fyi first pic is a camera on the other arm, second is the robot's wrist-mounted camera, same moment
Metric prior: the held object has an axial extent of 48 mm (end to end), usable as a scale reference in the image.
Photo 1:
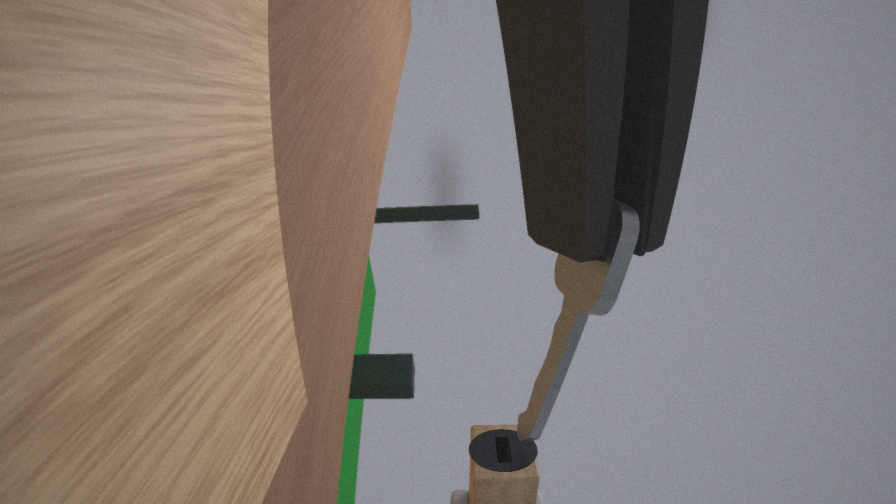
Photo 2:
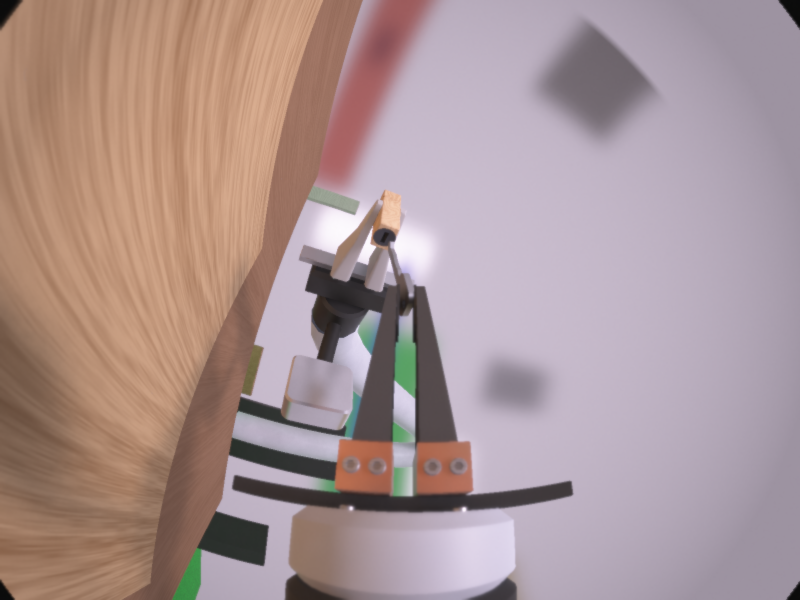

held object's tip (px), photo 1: [523, 438]
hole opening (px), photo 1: [503, 449]
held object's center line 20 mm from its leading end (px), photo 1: [558, 349]
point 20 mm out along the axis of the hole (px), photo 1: [508, 361]
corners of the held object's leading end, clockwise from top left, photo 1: [516, 434], [526, 434], [530, 442], [520, 441]
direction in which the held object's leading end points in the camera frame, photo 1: [-0.25, 0.93, 0.27]
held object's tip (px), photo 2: [390, 242]
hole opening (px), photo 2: [384, 237]
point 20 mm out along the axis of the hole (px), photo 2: [382, 259]
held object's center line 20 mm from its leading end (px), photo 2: [397, 267]
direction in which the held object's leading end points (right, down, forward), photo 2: [-0.21, -0.81, 0.55]
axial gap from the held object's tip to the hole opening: 2.9 mm
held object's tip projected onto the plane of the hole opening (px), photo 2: [390, 239]
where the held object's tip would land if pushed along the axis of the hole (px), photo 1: [522, 449]

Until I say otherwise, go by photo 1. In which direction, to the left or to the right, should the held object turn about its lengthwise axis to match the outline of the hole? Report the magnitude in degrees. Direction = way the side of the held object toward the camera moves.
9 degrees left

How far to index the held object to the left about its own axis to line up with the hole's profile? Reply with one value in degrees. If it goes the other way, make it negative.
+9

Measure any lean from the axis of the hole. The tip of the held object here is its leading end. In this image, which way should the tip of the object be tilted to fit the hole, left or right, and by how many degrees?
Right, 14 degrees

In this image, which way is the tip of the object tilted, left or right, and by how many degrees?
Left, 14 degrees

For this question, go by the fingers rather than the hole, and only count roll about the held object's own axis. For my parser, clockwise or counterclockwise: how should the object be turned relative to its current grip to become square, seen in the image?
counterclockwise

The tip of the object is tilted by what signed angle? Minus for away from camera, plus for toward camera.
+3°

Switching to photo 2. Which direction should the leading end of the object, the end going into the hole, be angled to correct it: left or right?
right

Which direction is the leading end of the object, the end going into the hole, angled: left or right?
left
